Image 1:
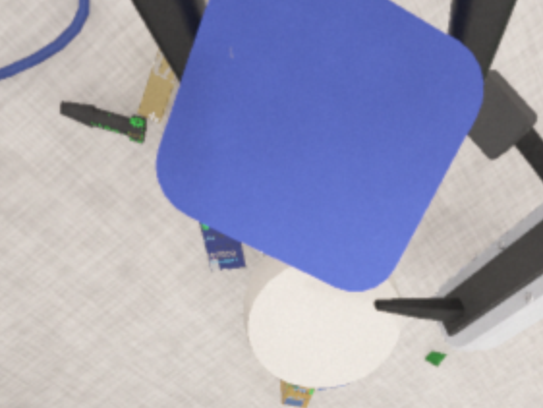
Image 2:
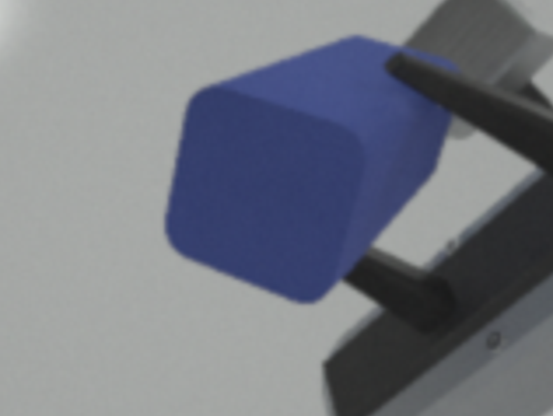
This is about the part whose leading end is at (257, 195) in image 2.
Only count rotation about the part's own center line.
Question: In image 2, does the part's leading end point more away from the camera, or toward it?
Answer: Toward
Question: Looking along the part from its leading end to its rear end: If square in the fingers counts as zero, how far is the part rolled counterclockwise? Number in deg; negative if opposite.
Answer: 28
